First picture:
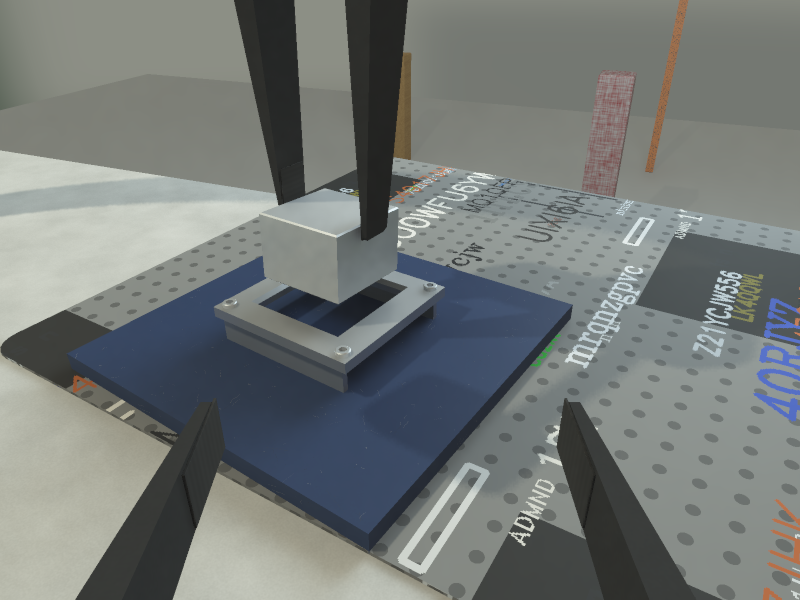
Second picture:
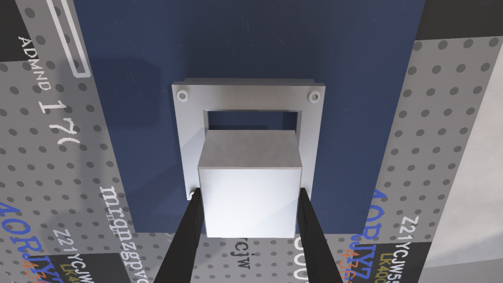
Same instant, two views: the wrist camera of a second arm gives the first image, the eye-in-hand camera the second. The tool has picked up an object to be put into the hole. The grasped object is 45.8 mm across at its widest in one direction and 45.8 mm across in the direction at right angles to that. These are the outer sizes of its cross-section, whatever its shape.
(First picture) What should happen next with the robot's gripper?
It's lined up and straight, so push it straight in.
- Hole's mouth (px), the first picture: [331, 294]
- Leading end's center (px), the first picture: [332, 273]
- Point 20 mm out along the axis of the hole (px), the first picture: [328, 258]
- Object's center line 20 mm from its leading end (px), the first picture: [330, 235]
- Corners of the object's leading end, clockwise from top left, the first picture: [266, 277], [326, 248], [395, 270], [338, 304]
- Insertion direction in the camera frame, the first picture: [0.01, 0.86, 0.50]
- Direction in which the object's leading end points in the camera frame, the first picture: [-0.02, 0.88, 0.48]
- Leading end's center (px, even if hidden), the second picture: [251, 164]
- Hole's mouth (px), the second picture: [252, 151]
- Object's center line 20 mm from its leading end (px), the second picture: [250, 187]
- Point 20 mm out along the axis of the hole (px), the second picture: [252, 171]
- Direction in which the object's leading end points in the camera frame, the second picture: [0.01, -0.53, 0.85]
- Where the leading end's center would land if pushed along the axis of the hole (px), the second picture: [251, 153]
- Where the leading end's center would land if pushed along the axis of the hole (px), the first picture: [333, 293]
